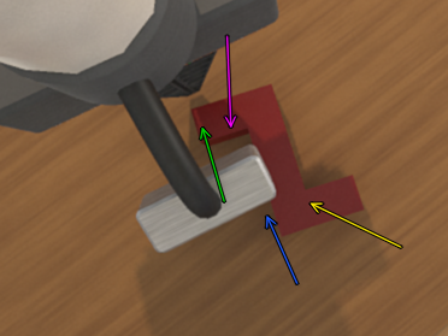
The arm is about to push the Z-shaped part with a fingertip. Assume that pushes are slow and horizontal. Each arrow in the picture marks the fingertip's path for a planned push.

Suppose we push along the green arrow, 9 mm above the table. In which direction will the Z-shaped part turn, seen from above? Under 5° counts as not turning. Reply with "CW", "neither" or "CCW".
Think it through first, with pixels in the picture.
The push goes from [224, 201] to [202, 128].
In the picture, it goes mostly up.
The center of mass is at [277, 159].
The push's line passes left of the center of mass.
Pushing up, left of the center of mass, turns it clockwise.
Answer: CW
